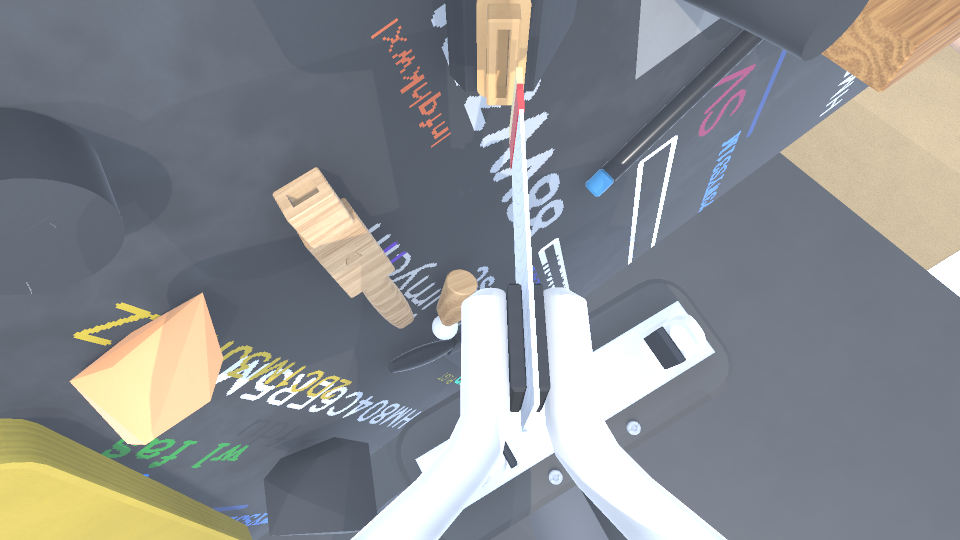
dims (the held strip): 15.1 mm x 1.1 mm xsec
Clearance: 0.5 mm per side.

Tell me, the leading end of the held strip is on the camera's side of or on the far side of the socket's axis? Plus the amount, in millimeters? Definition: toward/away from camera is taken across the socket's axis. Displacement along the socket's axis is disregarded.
0.5 mm to the camera's side
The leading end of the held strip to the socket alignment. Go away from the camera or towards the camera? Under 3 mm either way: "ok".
ok
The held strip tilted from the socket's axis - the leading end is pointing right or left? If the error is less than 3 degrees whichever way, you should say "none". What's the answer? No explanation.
none
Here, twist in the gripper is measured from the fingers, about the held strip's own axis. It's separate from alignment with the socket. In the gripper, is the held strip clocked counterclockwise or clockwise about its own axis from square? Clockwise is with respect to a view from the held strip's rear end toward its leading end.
Clockwise
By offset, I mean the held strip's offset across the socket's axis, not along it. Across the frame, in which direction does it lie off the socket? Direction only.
right
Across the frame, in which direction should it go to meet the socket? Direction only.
left
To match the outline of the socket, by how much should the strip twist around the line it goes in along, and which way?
Anticlockwise, 1.9°.
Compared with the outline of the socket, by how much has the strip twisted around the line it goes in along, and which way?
Clockwise, 1.9°.
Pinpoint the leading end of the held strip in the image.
x=515, y=101
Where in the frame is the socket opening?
x=502, y=67
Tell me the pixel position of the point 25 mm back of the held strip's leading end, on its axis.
x=520, y=210
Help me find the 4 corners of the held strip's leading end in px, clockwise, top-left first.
x=516, y=67, x=522, y=67, x=514, y=130, x=509, y=130
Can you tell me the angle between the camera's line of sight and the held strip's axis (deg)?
42.5
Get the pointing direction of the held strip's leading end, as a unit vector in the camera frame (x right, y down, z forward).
[0.00, -0.87, 0.49]
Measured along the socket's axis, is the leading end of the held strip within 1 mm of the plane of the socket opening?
No
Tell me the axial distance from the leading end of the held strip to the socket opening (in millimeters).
10.2
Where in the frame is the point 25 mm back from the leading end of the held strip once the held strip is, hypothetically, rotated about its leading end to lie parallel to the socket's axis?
x=520, y=210
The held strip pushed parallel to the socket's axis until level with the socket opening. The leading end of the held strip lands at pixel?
x=513, y=64
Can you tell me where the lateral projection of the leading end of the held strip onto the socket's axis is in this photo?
x=503, y=104
